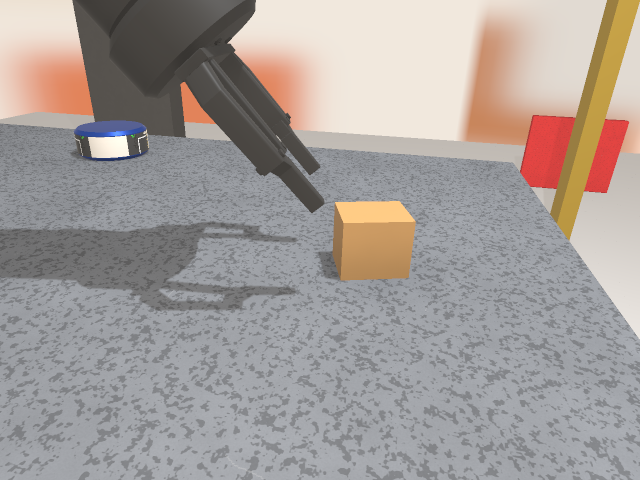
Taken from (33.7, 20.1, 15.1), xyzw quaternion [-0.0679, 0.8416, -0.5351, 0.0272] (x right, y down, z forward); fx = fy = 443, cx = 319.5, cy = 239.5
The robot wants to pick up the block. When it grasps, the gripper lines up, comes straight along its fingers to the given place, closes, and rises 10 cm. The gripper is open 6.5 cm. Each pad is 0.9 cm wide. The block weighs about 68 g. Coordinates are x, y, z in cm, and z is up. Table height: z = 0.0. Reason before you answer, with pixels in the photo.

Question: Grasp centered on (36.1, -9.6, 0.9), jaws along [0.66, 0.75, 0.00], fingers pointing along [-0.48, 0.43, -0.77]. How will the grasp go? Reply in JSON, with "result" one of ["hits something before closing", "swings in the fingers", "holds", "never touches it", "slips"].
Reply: Open fingertips: (305, 254) and (370, 231)
Their height above the table: 0.9 cm
Way in: clear.
The fingers overlap it by 0.7 cm from their tips.
They meet a corner or a slope.
That's too steep for friction to hold.
Answer: {"result": "slips"}
